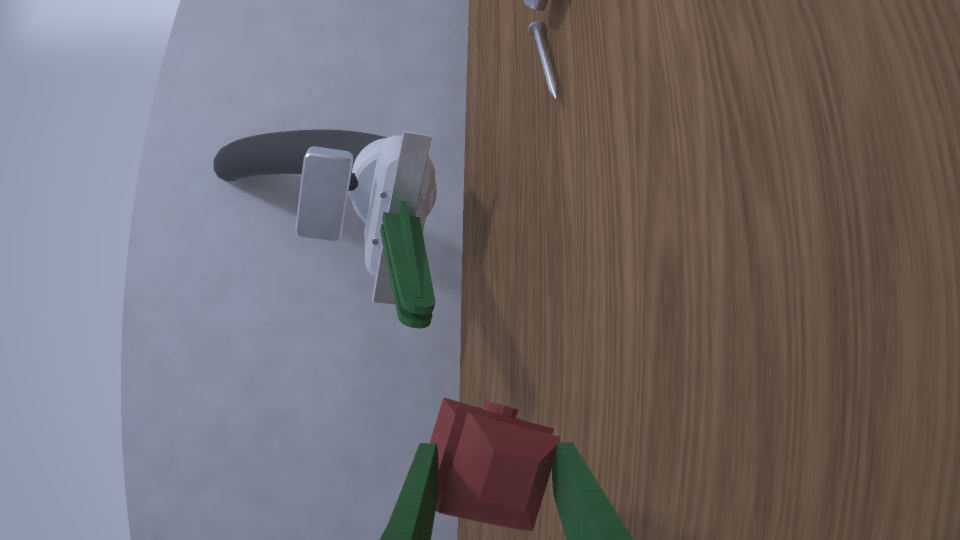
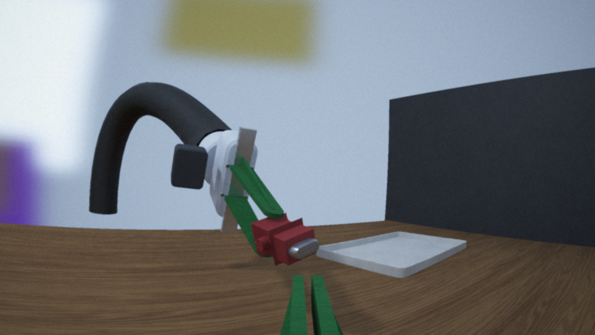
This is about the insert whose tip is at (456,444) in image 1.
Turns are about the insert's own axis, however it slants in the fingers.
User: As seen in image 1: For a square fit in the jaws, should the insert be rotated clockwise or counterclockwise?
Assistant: counterclockwise
